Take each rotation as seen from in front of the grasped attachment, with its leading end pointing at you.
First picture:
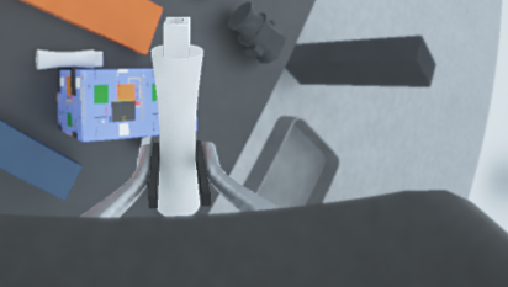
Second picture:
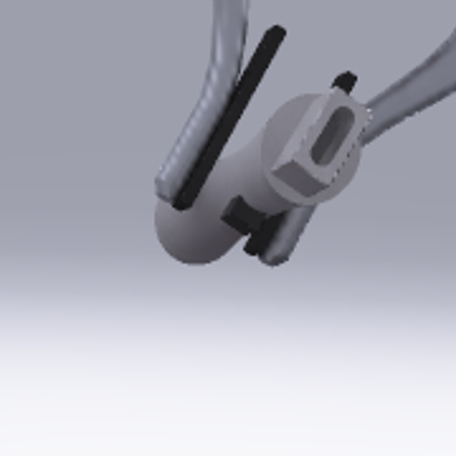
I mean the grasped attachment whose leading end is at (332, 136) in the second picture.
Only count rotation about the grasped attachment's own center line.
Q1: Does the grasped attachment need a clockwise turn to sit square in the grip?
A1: No
